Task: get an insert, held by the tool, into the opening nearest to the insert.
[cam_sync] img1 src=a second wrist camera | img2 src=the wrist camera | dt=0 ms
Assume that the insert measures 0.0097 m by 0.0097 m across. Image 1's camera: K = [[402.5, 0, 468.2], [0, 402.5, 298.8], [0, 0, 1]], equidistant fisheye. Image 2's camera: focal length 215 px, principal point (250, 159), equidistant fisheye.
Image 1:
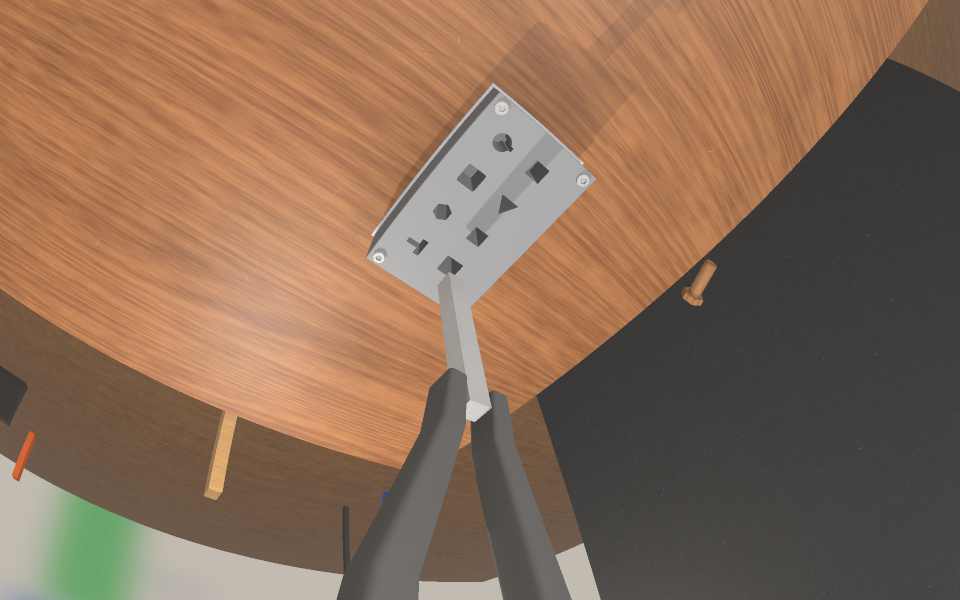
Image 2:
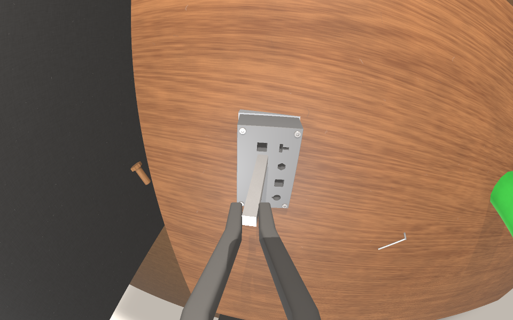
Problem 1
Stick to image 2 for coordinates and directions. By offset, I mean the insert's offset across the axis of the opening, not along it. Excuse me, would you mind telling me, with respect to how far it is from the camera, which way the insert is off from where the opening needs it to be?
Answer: Too far from the camera
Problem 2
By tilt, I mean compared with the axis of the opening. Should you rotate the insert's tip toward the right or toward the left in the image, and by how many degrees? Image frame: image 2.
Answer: Toward the left, 7°
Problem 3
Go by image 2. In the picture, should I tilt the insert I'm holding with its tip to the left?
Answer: Yes
